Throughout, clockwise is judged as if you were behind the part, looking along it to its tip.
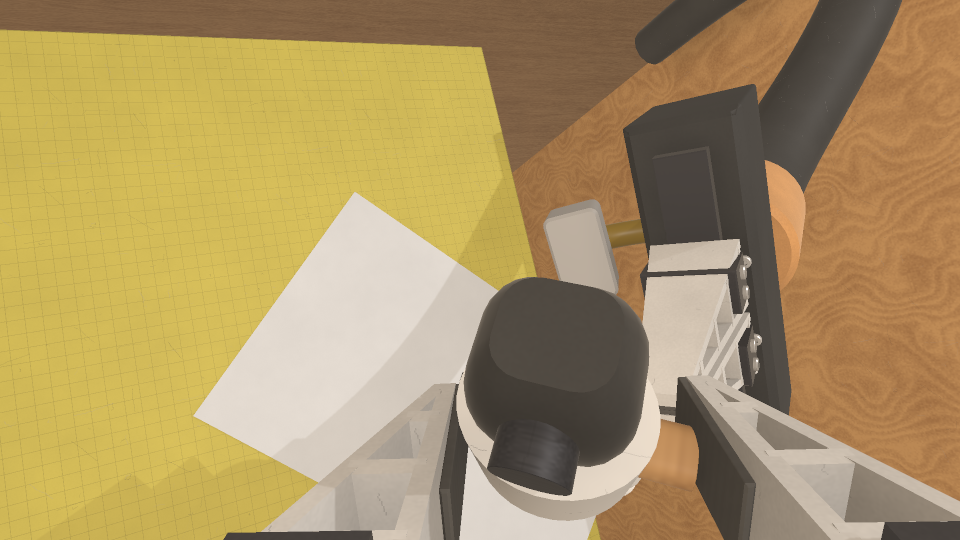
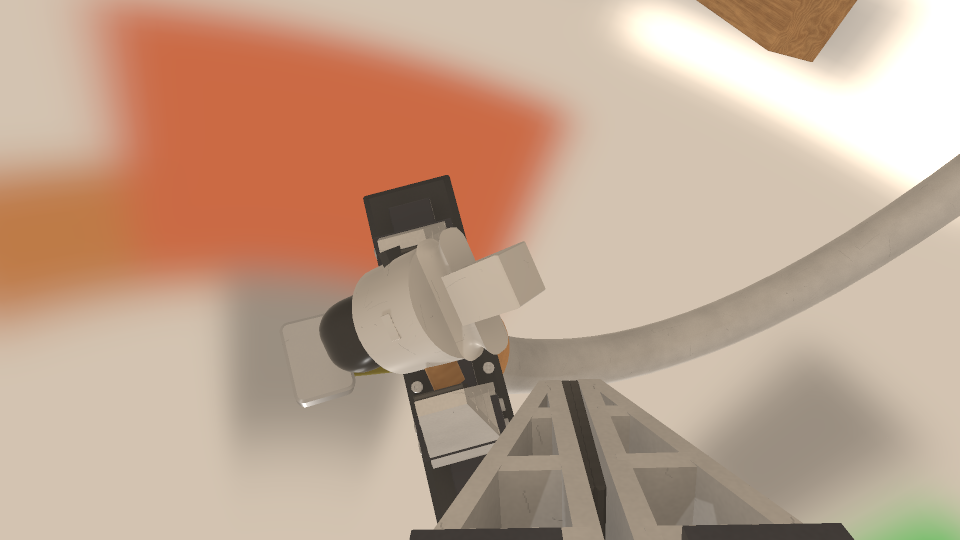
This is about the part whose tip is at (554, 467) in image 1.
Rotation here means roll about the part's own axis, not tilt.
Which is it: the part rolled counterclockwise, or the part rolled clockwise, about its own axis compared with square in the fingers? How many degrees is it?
Clockwise, 17°
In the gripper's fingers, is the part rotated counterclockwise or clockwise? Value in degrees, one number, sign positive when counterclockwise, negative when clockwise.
-17
